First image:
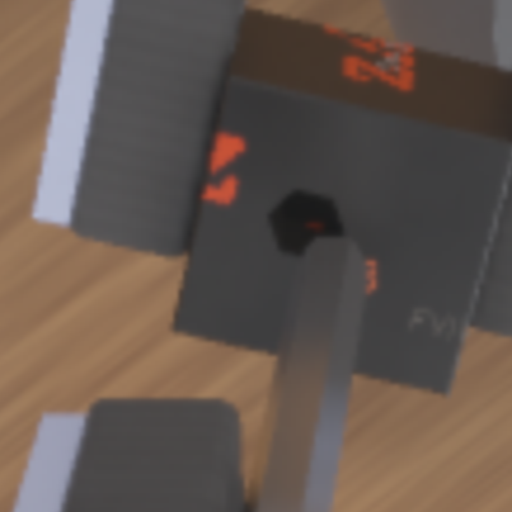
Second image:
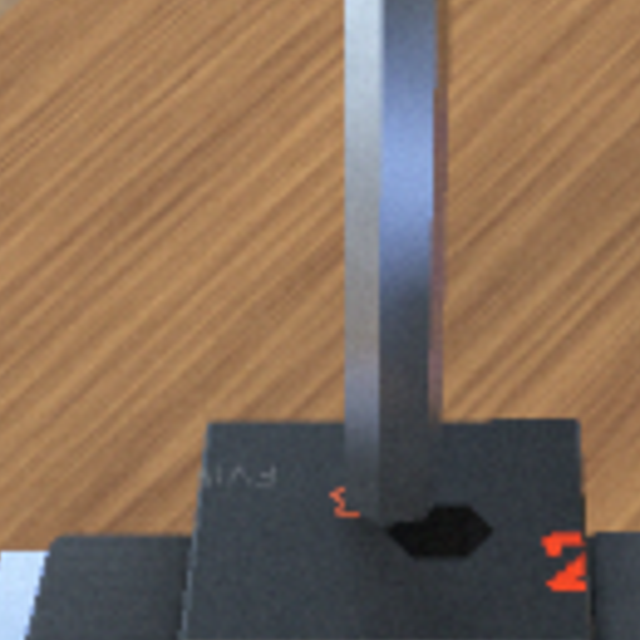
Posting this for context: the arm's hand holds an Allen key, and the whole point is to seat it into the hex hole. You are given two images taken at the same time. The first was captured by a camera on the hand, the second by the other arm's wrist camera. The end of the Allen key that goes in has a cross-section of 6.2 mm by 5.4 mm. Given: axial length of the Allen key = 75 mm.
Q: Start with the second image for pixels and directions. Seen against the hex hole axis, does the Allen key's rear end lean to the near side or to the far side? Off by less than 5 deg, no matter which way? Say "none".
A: none
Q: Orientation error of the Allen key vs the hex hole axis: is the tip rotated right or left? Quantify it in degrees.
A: 2 deg left
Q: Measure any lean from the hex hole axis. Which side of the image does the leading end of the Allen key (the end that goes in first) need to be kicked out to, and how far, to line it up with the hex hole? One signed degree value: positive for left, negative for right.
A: -2°
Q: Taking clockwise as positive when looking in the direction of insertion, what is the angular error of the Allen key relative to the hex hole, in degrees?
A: -14°
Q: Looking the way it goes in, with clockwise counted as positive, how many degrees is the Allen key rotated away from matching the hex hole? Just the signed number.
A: -14
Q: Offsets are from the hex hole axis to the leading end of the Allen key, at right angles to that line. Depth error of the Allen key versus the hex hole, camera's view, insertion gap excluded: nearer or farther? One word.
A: farther
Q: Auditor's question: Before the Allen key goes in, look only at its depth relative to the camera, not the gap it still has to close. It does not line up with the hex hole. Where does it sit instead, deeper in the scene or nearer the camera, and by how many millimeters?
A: Deeper in the scene, 3 mm
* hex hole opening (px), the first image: (306, 225)
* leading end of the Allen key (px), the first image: (333, 264)
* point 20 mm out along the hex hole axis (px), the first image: (290, 327)
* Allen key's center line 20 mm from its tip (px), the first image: (315, 360)
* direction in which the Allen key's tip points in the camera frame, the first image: [0.05, -0.39, 0.92]
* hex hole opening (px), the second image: (440, 531)
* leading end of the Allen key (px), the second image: (392, 501)
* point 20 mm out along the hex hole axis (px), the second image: (436, 258)
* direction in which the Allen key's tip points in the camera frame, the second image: [0.00, 0.79, 0.61]
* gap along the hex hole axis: 0 mm
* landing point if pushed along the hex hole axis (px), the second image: (392, 504)
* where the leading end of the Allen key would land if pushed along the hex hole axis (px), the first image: (333, 263)
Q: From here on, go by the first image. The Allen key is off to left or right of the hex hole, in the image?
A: Right
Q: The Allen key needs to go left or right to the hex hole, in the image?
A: Left
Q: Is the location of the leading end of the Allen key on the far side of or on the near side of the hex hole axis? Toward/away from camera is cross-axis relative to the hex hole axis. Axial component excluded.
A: far side
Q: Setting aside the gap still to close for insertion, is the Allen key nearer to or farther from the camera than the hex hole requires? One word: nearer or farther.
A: farther
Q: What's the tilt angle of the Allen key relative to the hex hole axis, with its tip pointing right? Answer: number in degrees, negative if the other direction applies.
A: 1
